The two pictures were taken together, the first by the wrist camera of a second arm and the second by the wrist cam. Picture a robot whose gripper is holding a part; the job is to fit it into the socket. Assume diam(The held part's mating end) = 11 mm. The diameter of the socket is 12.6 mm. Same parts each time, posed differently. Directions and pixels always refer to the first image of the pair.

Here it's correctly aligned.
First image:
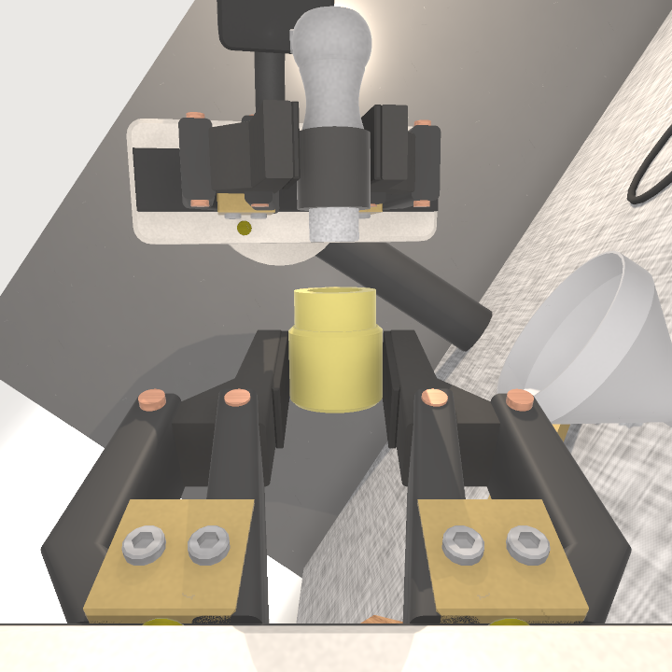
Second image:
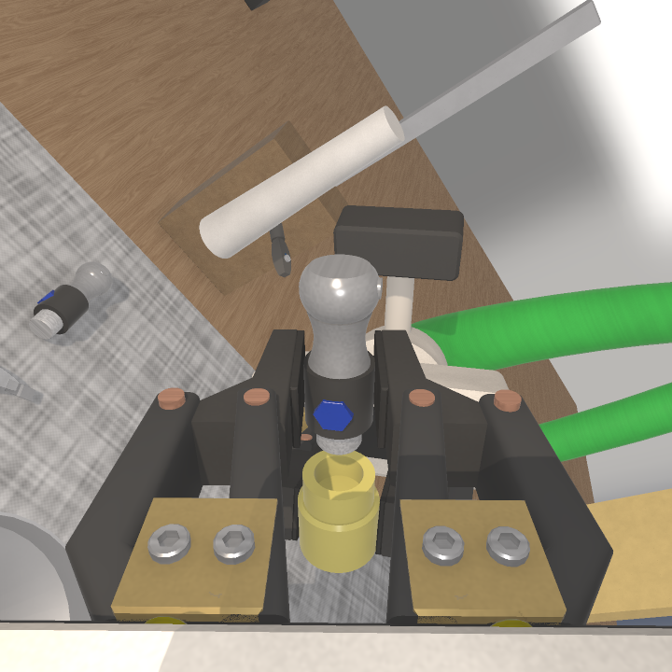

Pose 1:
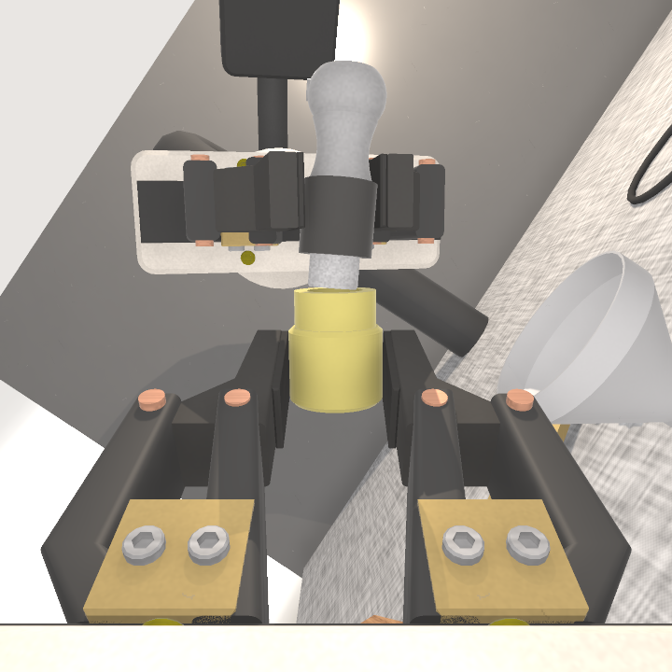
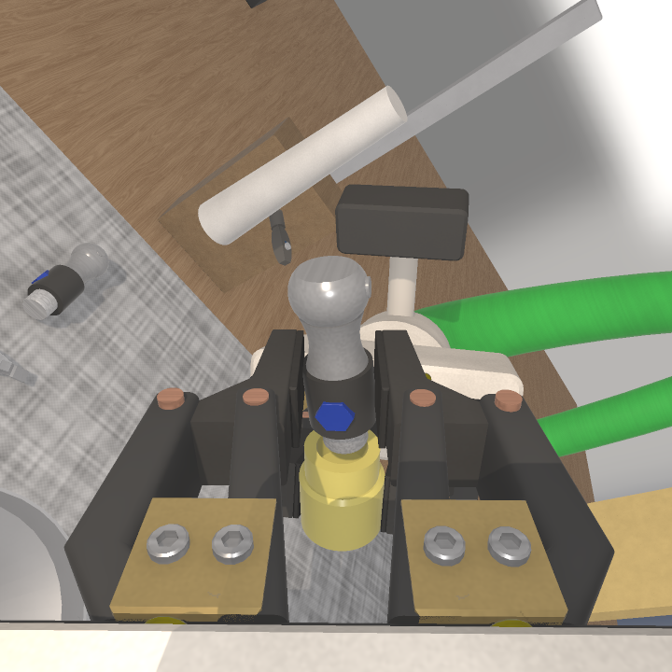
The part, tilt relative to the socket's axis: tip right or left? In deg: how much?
5° left
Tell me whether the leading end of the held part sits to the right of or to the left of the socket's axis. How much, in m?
0.0005 m left

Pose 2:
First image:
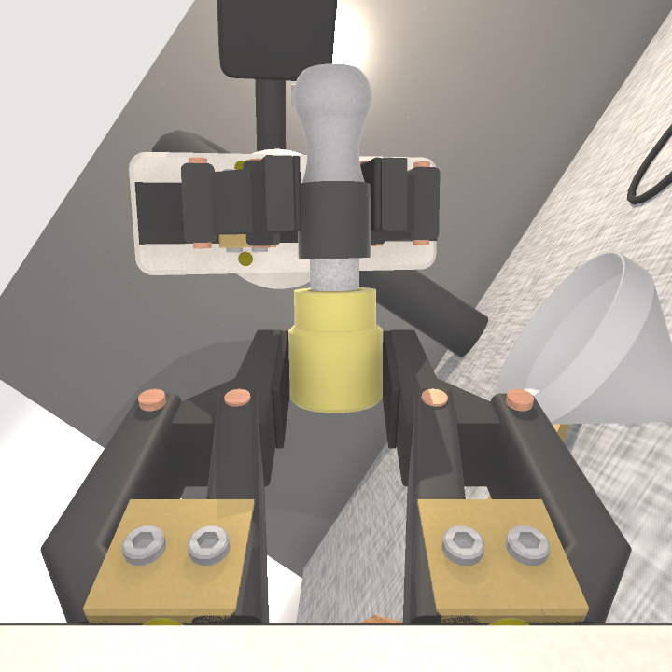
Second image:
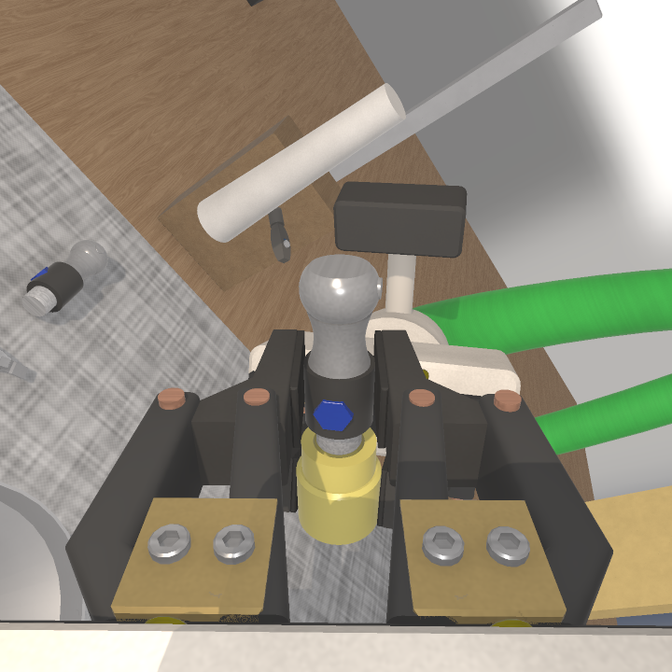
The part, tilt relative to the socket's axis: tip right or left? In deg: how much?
0°
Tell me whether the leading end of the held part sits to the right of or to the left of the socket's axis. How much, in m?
0.0000 m

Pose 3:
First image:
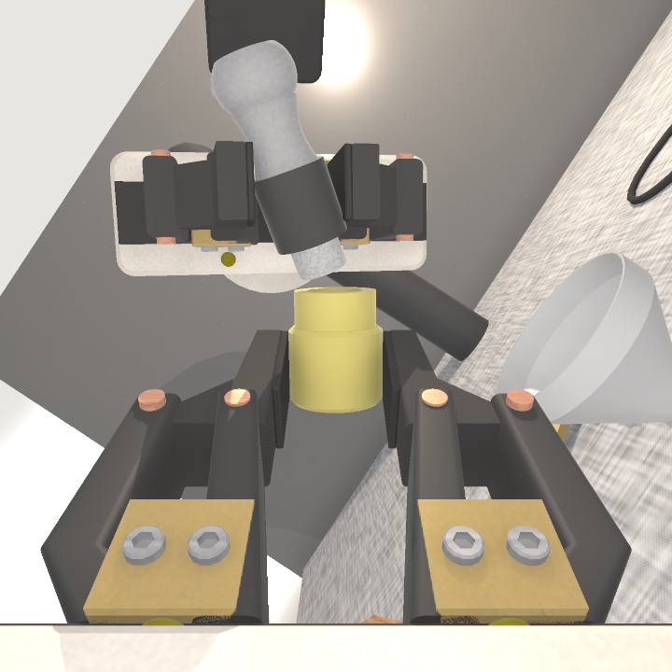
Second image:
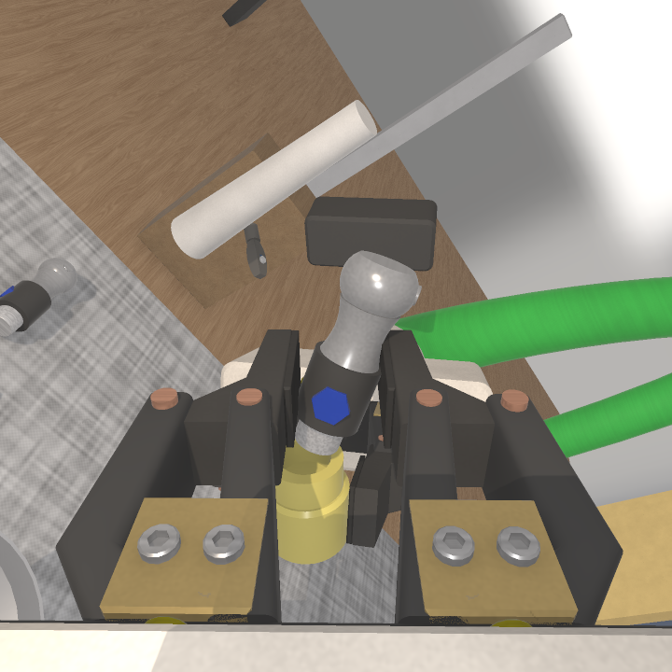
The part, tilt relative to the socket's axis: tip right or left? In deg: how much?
18° right
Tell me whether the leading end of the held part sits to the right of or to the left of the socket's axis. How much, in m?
0.0026 m left

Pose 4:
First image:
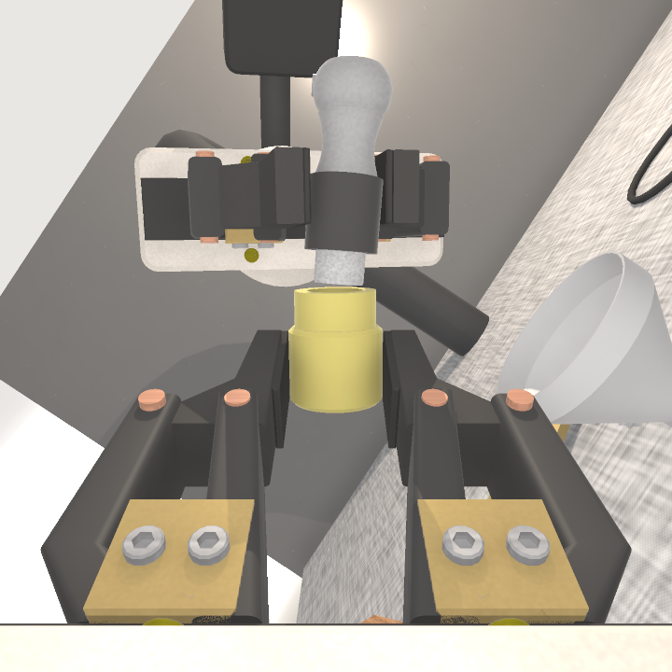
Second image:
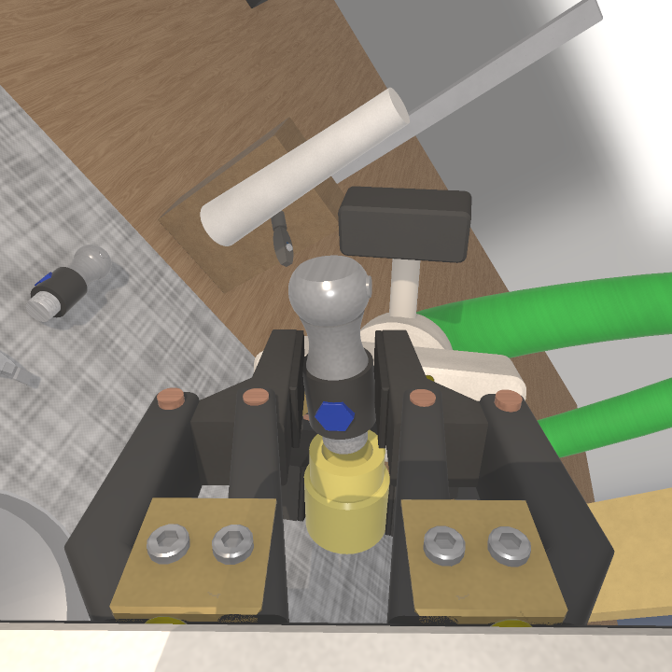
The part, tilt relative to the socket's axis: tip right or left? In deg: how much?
5° left
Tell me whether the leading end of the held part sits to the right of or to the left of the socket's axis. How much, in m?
0.0008 m right

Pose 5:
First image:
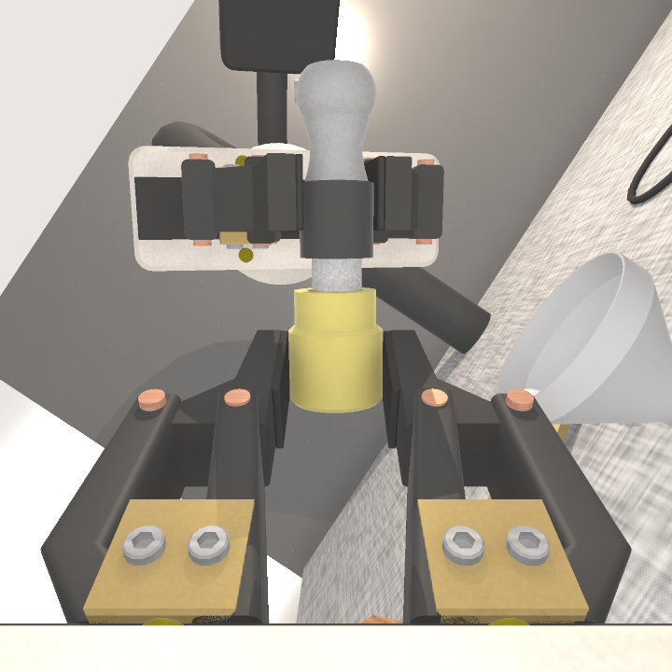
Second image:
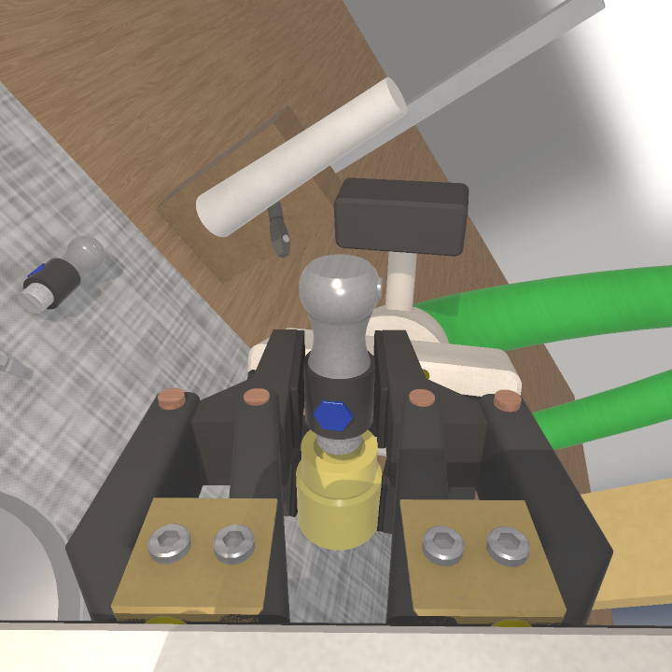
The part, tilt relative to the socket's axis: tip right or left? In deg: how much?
1° left
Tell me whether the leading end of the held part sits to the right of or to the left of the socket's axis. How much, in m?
0.0004 m right
